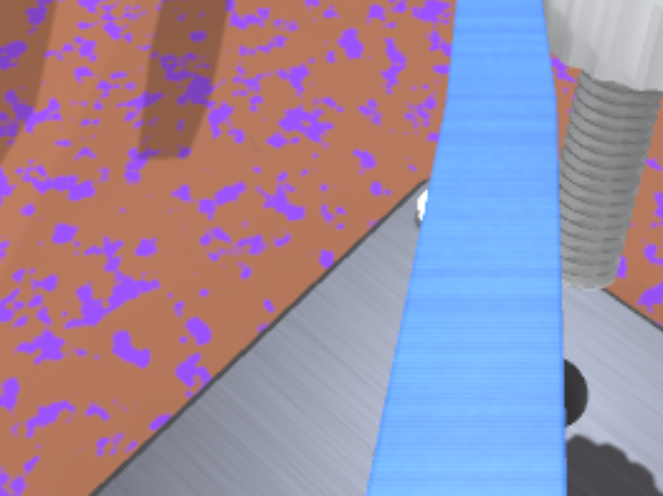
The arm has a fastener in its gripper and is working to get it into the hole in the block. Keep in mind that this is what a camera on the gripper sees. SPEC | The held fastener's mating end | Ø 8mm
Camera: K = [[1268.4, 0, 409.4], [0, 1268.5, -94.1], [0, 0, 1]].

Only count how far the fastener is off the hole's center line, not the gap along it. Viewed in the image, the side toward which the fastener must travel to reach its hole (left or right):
Left
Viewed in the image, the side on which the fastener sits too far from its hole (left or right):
Right
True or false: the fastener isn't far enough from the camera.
True
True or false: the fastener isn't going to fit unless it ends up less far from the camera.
False
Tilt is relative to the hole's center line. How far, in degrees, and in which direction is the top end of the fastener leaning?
5° to the right
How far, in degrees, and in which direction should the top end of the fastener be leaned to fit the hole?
5° to the left
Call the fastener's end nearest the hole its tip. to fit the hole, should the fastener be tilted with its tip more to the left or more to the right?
right
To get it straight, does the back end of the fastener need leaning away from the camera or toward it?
Toward the camera
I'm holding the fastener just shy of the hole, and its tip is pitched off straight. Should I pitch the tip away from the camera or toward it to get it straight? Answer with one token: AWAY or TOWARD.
AWAY
